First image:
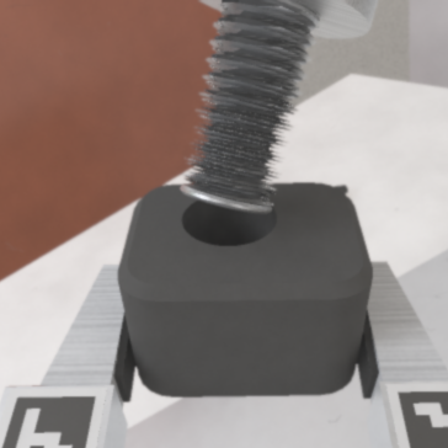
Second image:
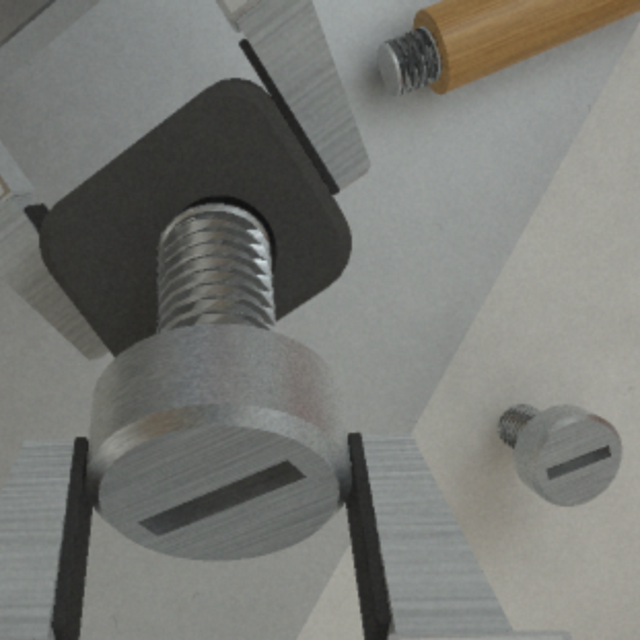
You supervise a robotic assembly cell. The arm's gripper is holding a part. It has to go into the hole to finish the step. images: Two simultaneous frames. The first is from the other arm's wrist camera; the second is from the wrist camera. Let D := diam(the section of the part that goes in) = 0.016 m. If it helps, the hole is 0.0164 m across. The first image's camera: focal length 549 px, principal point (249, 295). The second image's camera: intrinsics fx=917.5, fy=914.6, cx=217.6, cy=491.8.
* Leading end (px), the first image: (225, 202)
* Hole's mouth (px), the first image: (229, 217)
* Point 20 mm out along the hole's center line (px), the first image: (225, 104)
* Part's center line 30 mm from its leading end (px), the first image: (271, 7)
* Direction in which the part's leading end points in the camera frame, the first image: [-0.24, 0.94, 0.25]
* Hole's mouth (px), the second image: (220, 254)
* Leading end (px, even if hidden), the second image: (214, 247)
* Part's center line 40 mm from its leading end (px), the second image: (218, 478)
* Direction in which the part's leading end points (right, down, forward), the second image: [-0.01, -0.82, 0.57]
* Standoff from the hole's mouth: 4.3 mm
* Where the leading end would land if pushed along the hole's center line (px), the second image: (215, 241)
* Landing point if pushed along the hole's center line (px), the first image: (226, 223)
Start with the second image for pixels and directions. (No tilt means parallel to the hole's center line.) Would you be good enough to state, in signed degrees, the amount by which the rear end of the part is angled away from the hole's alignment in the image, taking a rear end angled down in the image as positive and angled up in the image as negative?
+30°
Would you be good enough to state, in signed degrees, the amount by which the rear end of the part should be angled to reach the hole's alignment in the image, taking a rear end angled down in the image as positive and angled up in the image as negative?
-30°
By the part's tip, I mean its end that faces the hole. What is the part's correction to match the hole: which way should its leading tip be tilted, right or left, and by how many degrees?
Right, 3 degrees
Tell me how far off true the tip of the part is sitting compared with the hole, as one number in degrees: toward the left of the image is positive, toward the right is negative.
3°
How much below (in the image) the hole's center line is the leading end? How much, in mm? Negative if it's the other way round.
-1.8
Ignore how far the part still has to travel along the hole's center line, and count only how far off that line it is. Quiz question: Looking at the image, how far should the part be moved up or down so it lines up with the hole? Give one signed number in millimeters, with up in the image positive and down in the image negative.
-1.8 mm
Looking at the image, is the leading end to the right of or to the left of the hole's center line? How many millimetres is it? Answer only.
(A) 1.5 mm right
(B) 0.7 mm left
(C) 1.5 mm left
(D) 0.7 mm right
B
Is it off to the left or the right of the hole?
left
